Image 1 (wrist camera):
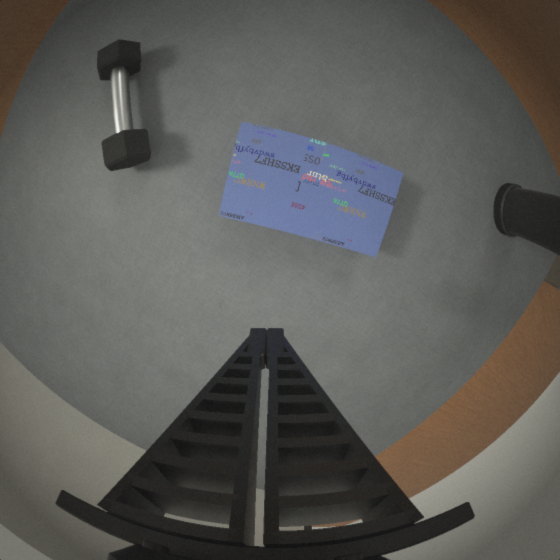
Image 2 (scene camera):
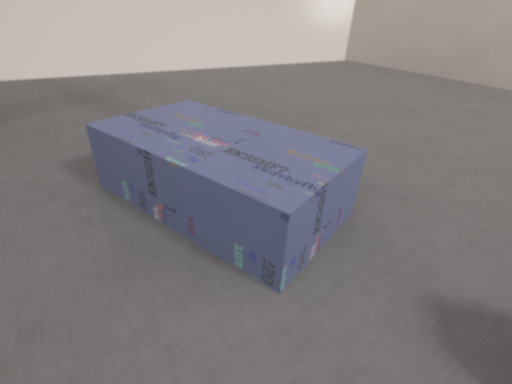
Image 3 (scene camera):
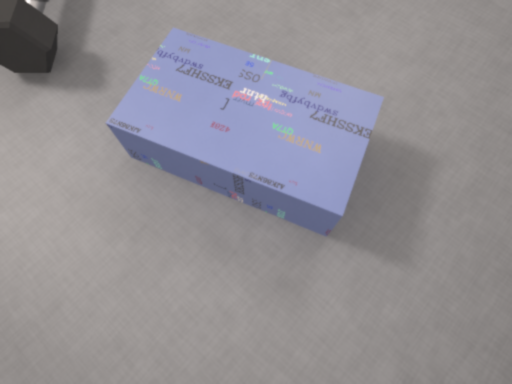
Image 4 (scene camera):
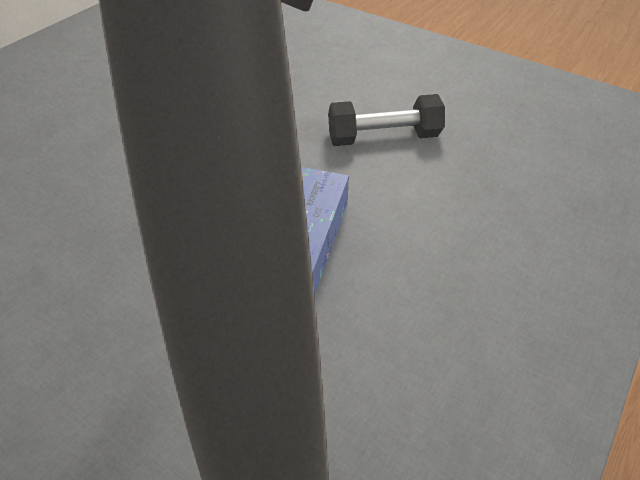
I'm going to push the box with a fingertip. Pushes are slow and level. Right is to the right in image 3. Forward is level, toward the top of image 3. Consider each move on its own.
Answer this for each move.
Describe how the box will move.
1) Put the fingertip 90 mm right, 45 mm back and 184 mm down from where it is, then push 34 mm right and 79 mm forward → It slides, and turns counterclockwise by about 25° (seen from above).
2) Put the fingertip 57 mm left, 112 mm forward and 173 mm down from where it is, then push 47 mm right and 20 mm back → It slides along with almost no turn.
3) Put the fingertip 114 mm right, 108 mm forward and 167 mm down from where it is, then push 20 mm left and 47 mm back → It slides, and turns clockwise by about 20° (seen from above).
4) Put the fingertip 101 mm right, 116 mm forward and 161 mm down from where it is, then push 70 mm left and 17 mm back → It slides, and turns counterclockwise by about 20° (seen from above).
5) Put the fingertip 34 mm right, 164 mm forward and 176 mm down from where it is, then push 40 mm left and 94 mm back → It slides, and turns counterclockwise by about 35° (seen from above).
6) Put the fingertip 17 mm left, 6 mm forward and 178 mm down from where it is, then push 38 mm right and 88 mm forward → It slides, and turns clockwise by about 35° (seen from above).
